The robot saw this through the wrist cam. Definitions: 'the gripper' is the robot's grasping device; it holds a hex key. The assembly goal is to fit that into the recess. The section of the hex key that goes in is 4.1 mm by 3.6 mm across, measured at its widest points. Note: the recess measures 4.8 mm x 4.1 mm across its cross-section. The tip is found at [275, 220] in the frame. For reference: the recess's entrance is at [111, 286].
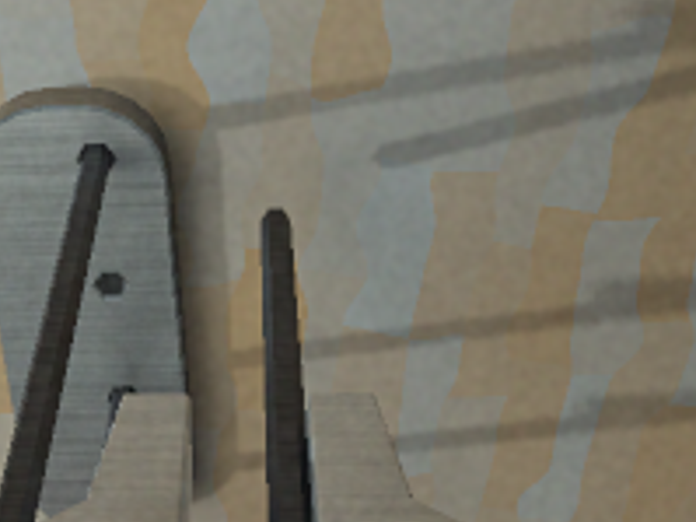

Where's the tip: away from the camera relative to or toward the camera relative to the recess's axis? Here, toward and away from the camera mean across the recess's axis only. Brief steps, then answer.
Tip at [275, 220], recess at [111, 286]
Gap along the axis ≈ 6.3 mm
Pushed straight in, it lands at [275, 197]
Its miss has a component of 103.8 px toward the camera
Scale that way ≈ 6.03 px/mm
Offset = 103.8 / 6.03 = 17.2 mm
Final answer: Toward
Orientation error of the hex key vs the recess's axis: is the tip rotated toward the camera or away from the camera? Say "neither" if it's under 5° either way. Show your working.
If it were straight, the hex key would be seen about 30° from end-on
It's seen about 23° from end-on
Its tail end leans 30 - 23 = 7° toward the camera, so its tip points away from the camera
Final answer: Away
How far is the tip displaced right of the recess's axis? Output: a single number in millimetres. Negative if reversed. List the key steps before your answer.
Tip at [275, 220], recess at [111, 286]
Gap along the axis ≈ 6.3 mm
Pushed straight in, it lands at [275, 197]
Its miss has a component of 155.0 px right
Scale that way ≈ 7.03 px/mm
Offset = 155.0 / 7.03 = 22.0 mm
Final answer: 22.0
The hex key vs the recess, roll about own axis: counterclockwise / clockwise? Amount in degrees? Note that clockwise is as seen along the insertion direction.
Hard to tell from this view: somewhere between 21° clockwise and 14° counterclockwise. A closer look or another angle would help.
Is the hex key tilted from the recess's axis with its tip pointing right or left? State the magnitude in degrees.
0°
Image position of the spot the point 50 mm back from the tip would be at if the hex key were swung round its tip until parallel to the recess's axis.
[276, 461]
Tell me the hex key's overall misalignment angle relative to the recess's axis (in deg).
7°
